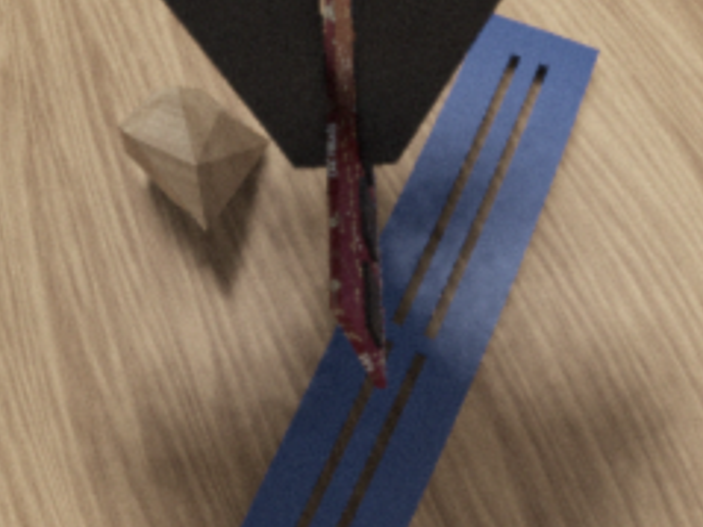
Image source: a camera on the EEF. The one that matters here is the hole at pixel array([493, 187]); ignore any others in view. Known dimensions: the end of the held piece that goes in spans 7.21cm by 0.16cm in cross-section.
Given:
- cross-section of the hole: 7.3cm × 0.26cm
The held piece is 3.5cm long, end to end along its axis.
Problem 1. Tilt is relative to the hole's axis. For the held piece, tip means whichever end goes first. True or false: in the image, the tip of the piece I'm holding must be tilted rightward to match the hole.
False
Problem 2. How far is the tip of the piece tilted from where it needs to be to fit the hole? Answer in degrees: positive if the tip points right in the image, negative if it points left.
+6°
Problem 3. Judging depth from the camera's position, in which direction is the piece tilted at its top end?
Away from the camera's position
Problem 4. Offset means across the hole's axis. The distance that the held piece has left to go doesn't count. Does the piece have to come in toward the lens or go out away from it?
out
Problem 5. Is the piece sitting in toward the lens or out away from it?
in
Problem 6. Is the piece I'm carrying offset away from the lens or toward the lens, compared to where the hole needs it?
It's offset toward the lens.
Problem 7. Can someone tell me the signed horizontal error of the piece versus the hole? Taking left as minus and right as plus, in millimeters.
-23.6 mm
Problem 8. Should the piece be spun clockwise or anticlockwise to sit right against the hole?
clockwise
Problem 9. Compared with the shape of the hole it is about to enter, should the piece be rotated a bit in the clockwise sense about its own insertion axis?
Yes
